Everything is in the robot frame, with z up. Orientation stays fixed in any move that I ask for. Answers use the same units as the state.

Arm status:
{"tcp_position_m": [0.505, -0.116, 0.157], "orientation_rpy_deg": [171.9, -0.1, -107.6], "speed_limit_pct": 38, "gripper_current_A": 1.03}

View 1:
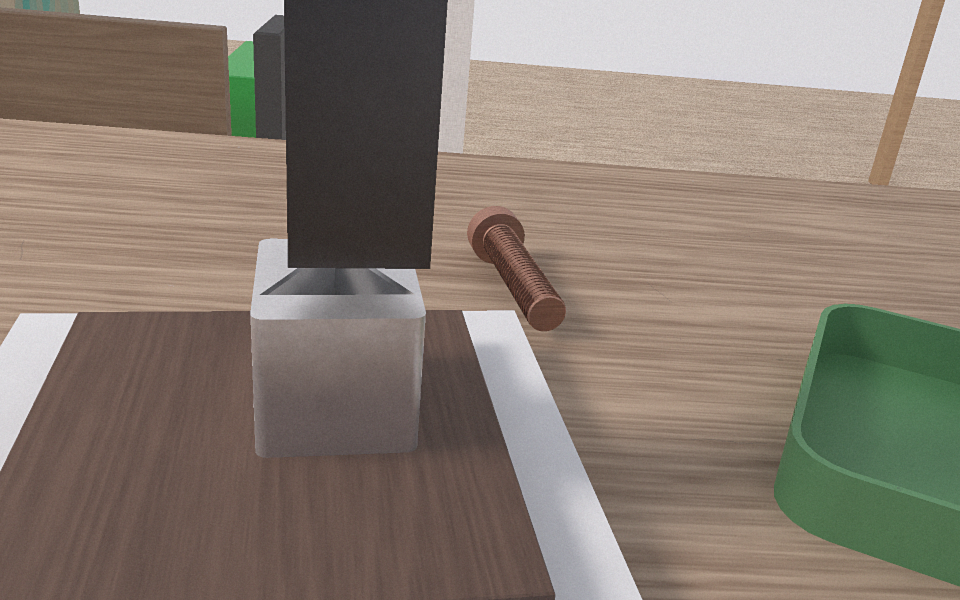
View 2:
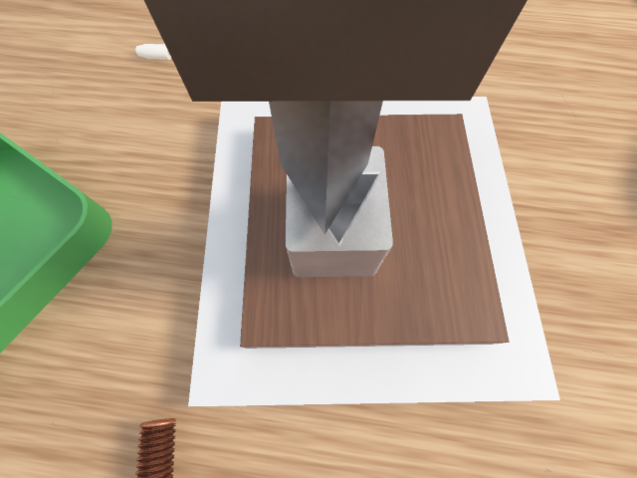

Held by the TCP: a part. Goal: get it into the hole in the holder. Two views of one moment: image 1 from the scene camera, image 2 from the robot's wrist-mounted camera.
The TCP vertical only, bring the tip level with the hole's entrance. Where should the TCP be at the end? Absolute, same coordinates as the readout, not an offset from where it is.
[0.505, -0.116, 0.150]
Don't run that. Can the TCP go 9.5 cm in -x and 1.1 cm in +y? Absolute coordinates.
[0.410, -0.105, 0.157]
